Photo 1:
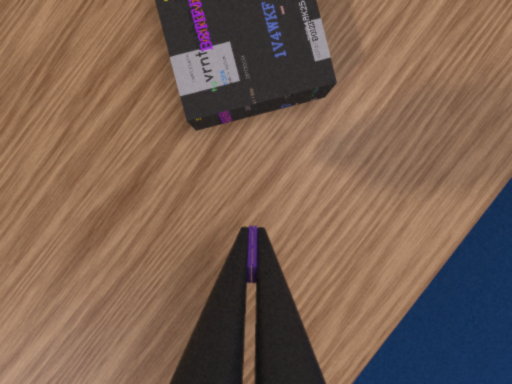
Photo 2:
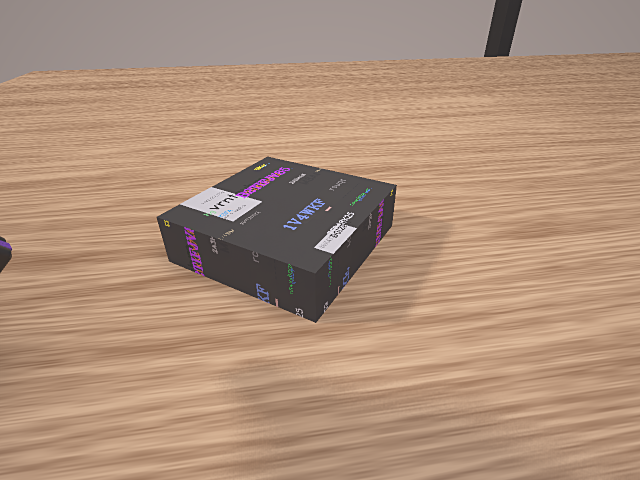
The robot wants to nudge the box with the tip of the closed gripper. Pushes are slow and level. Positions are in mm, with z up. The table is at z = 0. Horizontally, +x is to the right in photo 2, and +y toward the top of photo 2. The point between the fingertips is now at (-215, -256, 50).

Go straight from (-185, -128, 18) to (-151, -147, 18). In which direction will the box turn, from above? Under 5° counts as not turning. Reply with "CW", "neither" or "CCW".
CW
